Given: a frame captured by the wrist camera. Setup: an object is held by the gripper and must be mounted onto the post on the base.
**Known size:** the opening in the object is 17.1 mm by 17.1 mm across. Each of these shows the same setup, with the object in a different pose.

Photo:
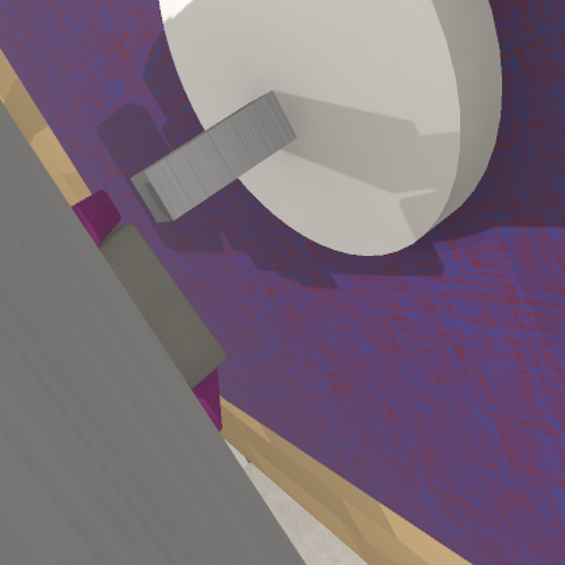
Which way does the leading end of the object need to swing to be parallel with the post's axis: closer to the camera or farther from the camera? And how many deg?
2° closer
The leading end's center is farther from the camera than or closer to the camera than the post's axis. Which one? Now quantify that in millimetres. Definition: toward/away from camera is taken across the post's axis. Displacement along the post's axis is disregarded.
3.1 mm farther
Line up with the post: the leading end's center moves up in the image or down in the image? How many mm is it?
21.2 mm up
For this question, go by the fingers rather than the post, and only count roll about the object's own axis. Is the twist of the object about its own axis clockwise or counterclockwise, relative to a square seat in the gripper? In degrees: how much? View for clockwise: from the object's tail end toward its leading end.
0°

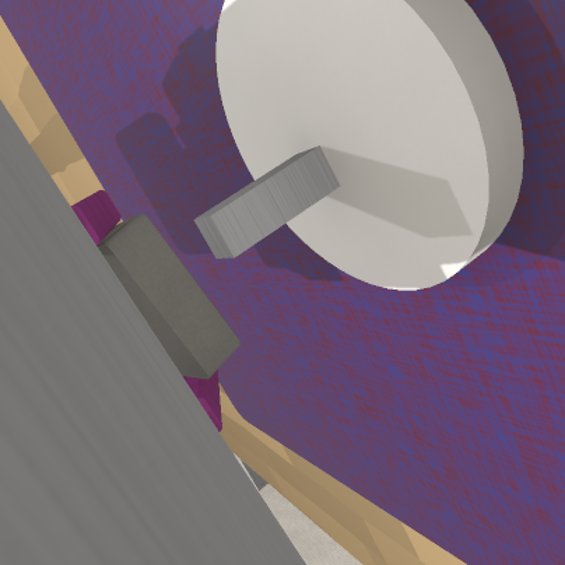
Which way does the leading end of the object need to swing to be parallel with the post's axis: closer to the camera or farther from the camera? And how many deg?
10° closer
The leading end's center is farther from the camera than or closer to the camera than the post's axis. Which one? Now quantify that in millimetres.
14.4 mm closer
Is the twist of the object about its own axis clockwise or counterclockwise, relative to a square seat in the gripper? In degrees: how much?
0°

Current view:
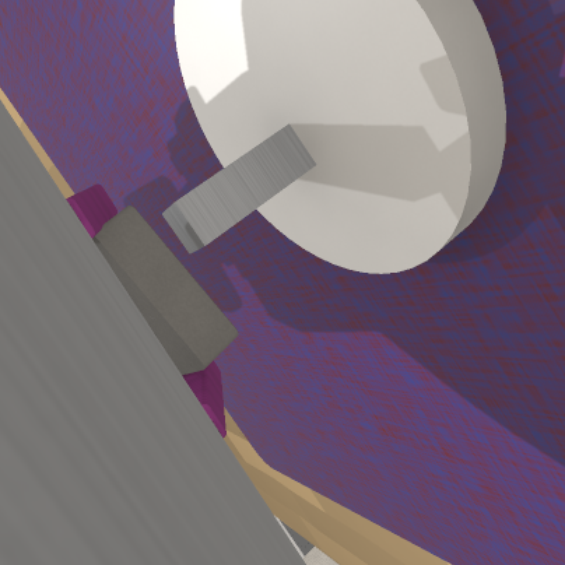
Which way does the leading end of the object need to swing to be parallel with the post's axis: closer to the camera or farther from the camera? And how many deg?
9° closer
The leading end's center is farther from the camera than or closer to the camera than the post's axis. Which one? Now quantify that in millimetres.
2.5 mm closer
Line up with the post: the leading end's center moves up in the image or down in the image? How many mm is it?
9.6 mm up
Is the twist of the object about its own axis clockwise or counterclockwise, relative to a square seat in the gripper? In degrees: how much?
11° counterclockwise

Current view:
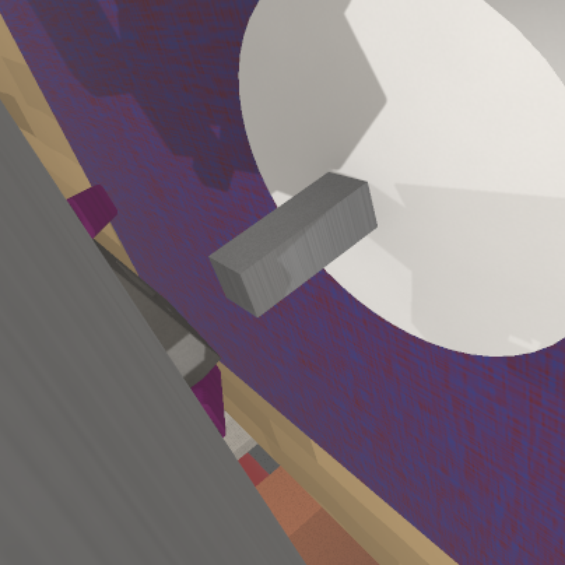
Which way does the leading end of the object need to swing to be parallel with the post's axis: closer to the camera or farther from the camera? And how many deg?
15° farther
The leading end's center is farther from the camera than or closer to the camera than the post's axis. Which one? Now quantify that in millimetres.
10.1 mm farther
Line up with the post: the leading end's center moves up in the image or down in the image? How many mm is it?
13.7 mm down
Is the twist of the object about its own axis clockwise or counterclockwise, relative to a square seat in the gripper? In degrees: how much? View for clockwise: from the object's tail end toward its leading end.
17° clockwise

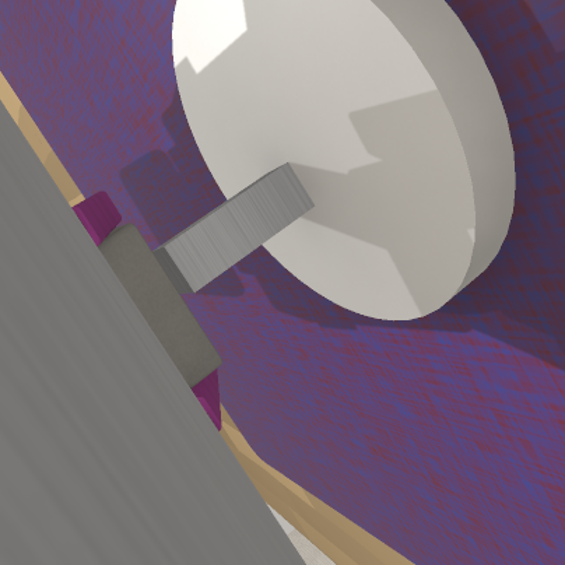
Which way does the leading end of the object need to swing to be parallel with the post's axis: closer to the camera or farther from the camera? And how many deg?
1° closer
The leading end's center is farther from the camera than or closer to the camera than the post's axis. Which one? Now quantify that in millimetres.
0.5 mm farther
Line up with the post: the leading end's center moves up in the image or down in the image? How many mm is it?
2.0 mm up
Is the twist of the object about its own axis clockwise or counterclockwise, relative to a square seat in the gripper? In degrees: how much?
0°

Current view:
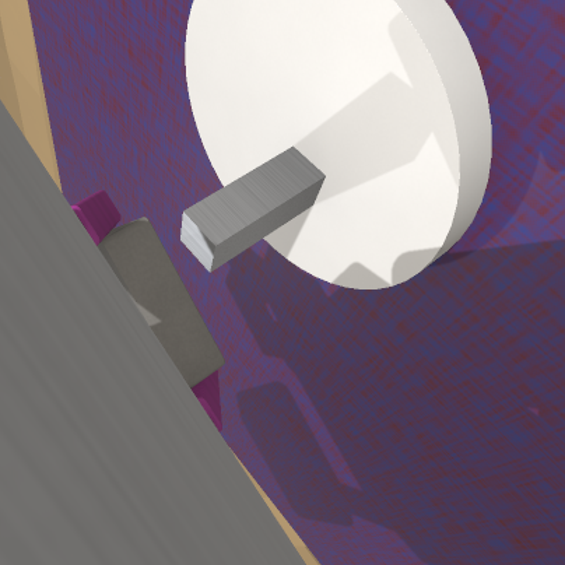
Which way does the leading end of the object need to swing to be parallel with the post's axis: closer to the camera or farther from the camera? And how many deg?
0°
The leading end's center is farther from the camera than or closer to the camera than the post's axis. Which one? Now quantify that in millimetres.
4.5 mm closer
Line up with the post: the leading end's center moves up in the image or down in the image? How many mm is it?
6.0 mm up
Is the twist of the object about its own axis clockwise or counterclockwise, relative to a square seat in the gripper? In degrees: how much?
0°

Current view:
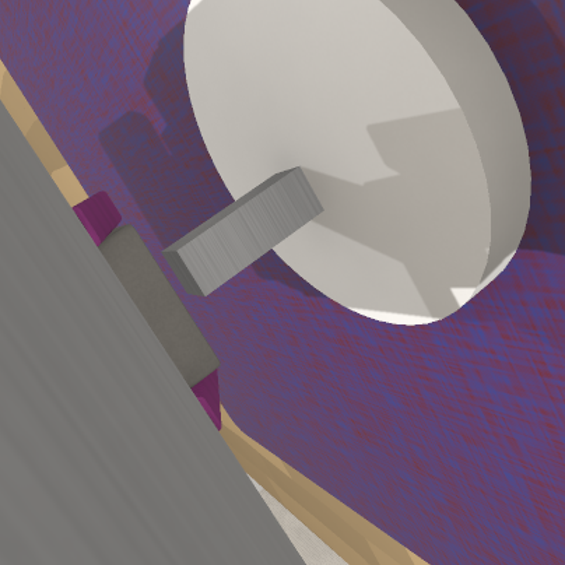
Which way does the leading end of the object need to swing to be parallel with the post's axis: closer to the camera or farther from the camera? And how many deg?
0°
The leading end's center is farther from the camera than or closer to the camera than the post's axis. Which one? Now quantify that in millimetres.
0.0 mm
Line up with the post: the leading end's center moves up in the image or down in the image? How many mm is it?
0.0 mm
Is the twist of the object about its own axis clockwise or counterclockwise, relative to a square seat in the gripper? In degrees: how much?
0°

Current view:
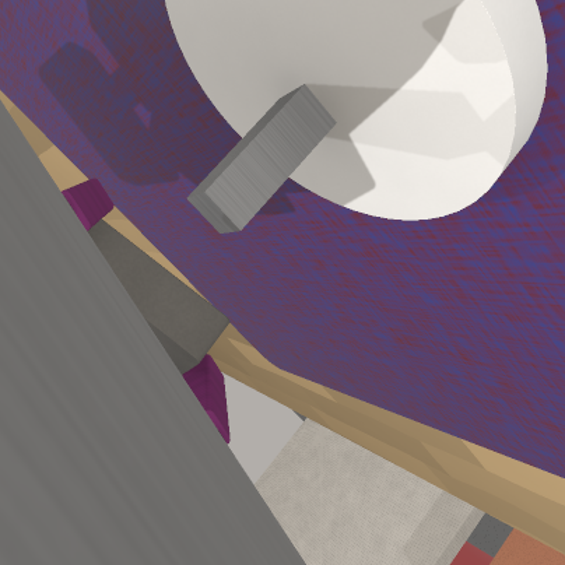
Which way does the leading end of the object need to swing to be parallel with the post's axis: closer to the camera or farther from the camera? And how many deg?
5° closer
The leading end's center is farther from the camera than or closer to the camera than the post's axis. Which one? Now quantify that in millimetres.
0.5 mm farther
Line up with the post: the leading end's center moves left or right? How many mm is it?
1.8 mm left
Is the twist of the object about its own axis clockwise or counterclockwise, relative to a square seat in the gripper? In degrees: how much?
20° counterclockwise
